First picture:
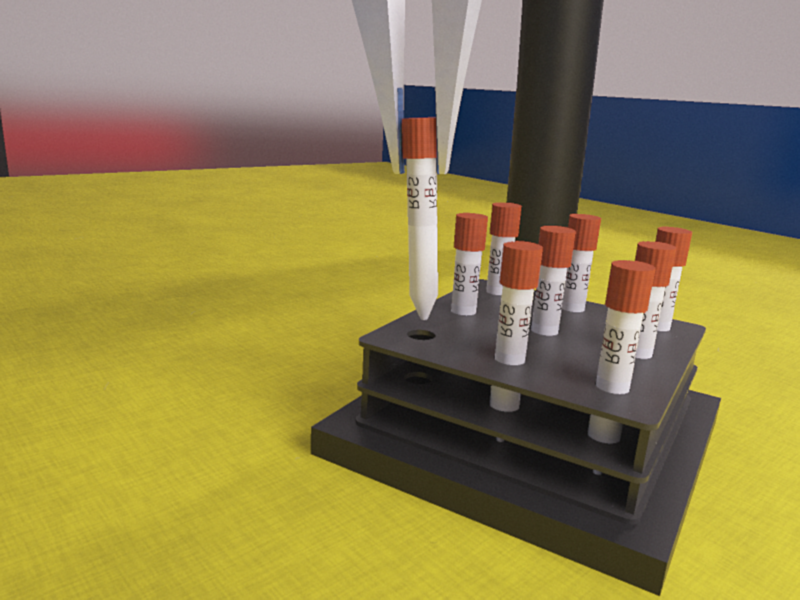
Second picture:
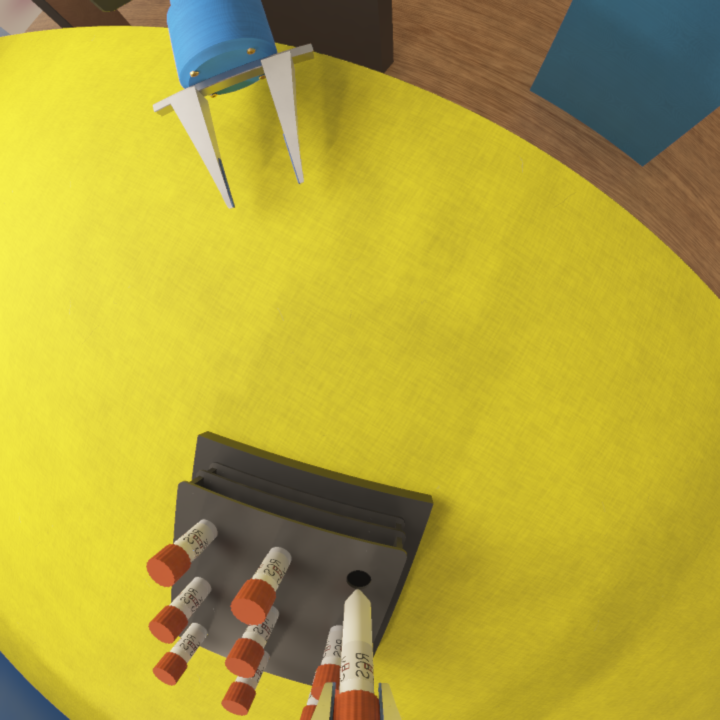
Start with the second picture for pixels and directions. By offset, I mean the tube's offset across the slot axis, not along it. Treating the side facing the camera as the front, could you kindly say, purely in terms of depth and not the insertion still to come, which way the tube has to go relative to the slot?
Toward the front

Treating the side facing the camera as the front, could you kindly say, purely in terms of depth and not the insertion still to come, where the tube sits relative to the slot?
Behind it

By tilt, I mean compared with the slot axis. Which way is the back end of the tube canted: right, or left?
It's canted right.

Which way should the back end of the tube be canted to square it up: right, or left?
It should be canted left.

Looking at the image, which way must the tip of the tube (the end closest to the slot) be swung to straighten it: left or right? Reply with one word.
right
